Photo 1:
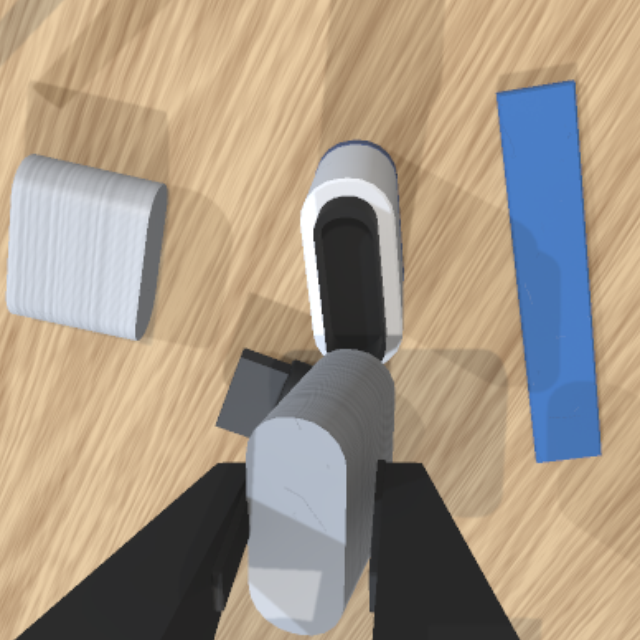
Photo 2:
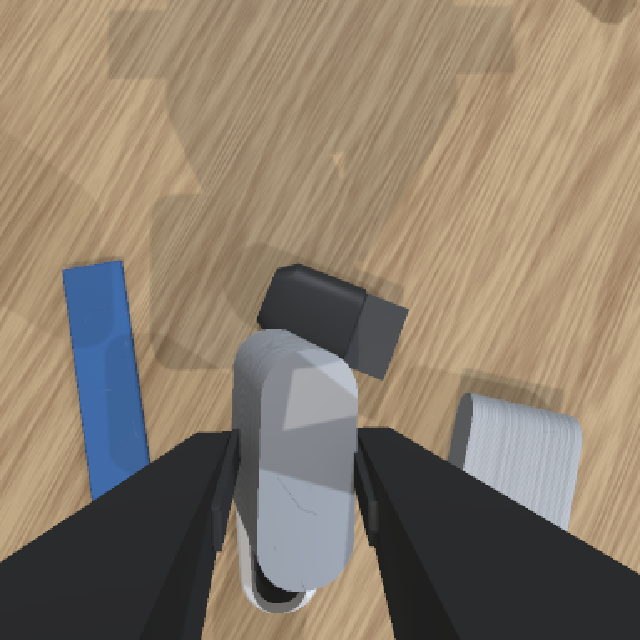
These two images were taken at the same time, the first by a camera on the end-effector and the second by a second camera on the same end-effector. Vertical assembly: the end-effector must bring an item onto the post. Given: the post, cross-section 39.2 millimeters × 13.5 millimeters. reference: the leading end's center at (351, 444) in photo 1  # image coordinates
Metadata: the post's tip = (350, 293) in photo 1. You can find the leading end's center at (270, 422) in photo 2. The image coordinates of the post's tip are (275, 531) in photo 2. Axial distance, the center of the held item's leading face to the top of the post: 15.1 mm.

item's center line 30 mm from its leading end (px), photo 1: (303, 518)
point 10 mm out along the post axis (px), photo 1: (347, 311)
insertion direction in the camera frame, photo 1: [0.03, -0.40, 0.92]
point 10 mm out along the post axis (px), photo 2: (274, 545)
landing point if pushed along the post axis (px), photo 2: (272, 413)
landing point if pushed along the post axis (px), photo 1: (355, 409)
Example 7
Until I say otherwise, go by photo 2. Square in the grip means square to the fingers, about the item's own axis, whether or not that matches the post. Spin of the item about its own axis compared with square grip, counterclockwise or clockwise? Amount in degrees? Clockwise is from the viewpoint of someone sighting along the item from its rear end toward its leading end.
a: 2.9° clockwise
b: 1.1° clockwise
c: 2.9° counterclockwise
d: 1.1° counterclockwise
a
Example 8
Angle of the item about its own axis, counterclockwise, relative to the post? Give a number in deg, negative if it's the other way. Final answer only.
-5.4
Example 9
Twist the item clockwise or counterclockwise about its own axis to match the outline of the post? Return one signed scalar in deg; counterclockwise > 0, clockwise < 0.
5.4
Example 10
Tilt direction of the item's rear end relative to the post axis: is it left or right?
right
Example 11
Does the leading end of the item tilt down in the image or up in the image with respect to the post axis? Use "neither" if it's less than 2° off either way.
up
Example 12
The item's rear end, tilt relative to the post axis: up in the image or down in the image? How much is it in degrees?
down, 5.5°
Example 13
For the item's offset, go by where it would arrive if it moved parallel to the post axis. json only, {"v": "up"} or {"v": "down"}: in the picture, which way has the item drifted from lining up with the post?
{"v": "up"}
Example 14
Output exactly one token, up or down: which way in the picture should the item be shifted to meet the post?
down
